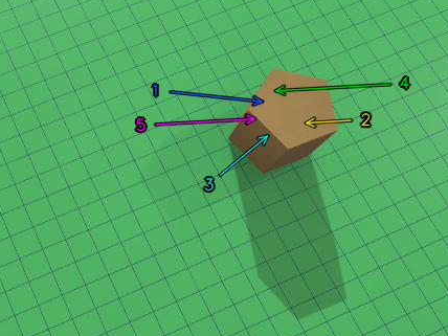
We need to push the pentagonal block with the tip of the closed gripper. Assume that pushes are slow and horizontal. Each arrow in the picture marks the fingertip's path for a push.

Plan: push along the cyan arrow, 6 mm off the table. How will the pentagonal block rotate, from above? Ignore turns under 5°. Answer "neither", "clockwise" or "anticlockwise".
neither
